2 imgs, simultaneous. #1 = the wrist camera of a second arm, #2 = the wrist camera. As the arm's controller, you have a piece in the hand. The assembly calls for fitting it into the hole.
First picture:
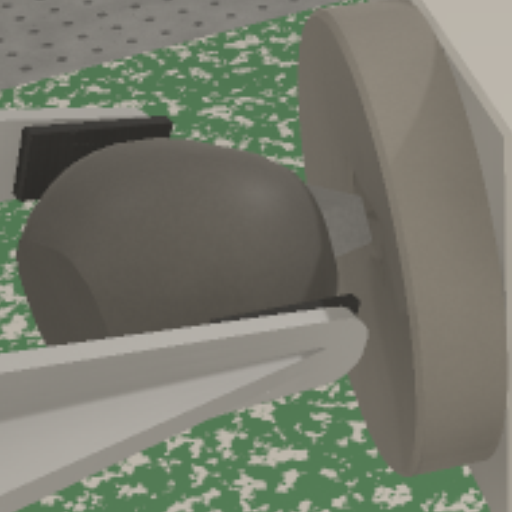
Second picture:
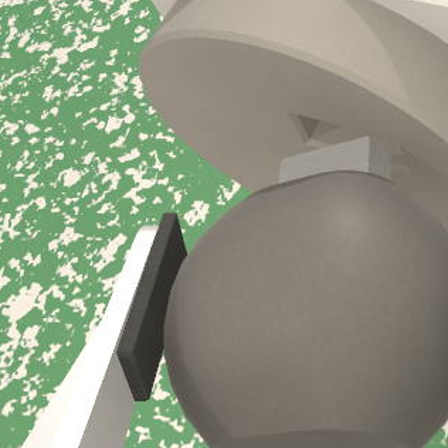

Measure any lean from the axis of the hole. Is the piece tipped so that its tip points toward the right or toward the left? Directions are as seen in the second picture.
Its tip points toward the left.

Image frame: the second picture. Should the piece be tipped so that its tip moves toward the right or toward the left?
Its tip should move toward the right.

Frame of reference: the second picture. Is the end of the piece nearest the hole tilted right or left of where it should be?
left

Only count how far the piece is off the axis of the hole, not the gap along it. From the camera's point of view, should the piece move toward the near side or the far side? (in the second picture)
Toward the far side.

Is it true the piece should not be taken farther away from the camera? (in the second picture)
No

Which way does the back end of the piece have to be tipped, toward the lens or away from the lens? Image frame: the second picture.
Away from the lens

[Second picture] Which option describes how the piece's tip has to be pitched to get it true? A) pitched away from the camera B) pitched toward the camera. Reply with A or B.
B

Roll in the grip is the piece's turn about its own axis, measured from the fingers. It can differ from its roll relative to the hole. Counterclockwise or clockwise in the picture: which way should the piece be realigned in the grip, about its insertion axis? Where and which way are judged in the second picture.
clockwise

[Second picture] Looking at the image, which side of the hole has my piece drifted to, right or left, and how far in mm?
Left, 1 mm

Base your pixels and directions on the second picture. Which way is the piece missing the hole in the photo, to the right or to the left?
It's missing it to the left.

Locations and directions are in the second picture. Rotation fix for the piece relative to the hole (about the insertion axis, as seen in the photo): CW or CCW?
CW

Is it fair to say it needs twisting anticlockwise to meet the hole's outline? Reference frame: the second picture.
No

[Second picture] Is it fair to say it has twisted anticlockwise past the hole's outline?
Yes
